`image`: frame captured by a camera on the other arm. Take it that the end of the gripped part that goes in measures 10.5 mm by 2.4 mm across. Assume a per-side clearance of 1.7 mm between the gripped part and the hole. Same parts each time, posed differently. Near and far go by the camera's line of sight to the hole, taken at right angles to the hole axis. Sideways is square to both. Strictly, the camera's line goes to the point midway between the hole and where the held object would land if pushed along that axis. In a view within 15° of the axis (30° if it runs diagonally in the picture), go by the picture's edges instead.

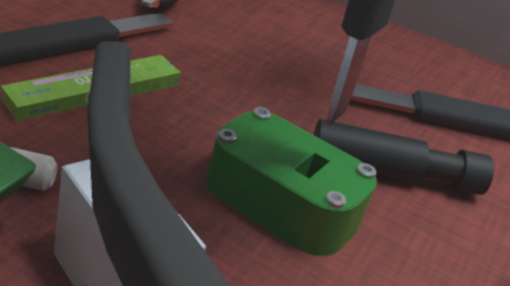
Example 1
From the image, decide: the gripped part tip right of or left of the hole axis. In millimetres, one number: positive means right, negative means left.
2.3

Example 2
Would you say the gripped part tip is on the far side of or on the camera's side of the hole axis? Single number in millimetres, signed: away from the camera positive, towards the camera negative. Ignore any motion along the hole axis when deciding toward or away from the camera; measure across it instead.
1.1
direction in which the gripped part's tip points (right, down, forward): [-0.11, 0.83, 0.55]

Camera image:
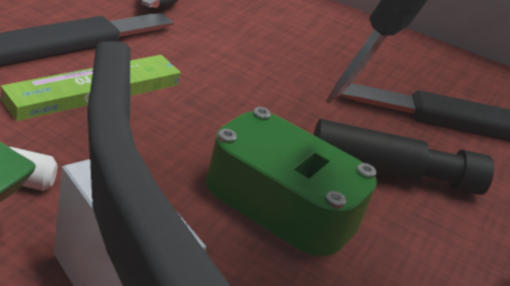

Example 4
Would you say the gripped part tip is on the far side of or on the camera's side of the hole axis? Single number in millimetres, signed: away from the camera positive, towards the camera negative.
11.5
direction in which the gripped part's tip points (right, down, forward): [-0.33, 0.69, 0.64]

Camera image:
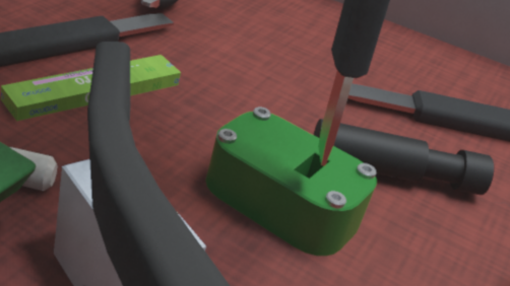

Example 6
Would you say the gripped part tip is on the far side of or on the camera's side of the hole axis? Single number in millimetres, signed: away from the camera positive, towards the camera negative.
-10.9
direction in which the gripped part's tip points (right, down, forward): [-0.11, 0.85, 0.51]

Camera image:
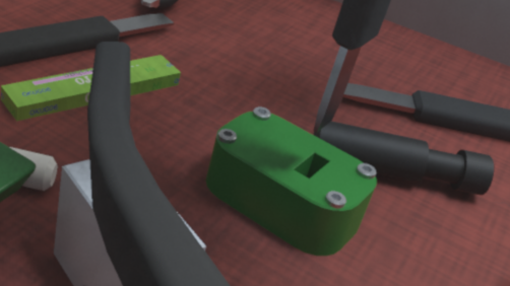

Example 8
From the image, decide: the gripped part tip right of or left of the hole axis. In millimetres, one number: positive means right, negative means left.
-0.7

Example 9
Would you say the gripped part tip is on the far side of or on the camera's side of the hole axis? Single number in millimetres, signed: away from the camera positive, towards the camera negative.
-2.3
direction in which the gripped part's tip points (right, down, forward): [-0.15, 0.81, 0.56]

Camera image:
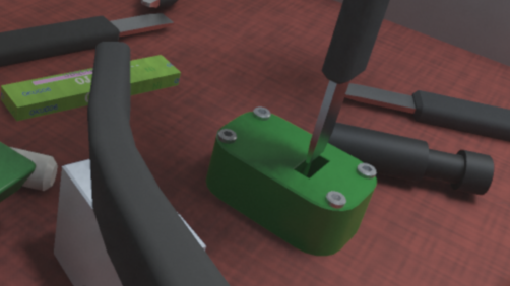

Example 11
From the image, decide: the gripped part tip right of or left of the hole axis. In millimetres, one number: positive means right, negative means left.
0.0

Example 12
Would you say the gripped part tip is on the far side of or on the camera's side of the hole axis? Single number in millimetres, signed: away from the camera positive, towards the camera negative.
0.0
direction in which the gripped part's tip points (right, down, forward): [-0.15, 0.84, 0.53]

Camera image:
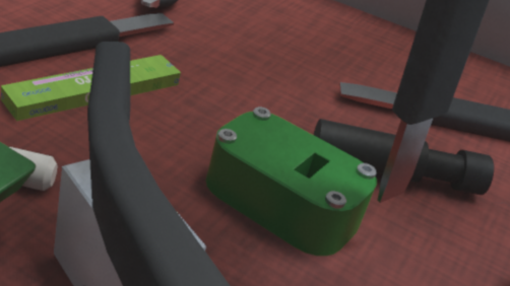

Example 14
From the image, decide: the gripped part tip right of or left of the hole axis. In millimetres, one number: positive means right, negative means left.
25.4

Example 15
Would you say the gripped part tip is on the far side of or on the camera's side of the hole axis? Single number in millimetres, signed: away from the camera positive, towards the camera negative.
-6.9
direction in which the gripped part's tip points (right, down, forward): [-0.07, 0.82, 0.57]

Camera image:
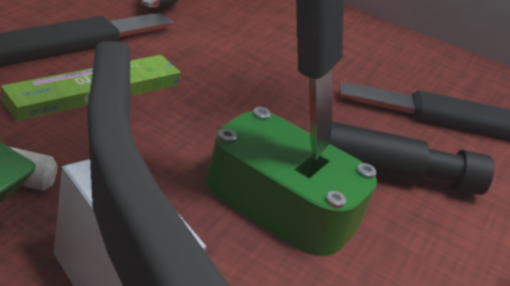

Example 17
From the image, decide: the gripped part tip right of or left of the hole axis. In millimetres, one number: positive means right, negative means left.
1.4

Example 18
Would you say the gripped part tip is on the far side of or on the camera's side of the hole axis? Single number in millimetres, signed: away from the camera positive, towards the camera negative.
2.6
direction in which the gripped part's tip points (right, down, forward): [0.13, 0.85, 0.52]

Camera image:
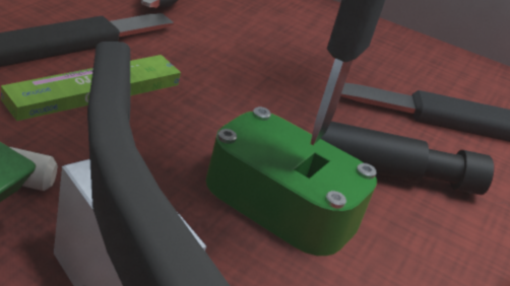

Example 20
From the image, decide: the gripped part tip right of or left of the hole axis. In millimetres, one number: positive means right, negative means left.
-0.8

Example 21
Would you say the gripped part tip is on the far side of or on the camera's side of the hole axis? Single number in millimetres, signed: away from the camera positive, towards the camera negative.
-2.1
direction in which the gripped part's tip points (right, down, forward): [-0.15, 0.84, 0.53]
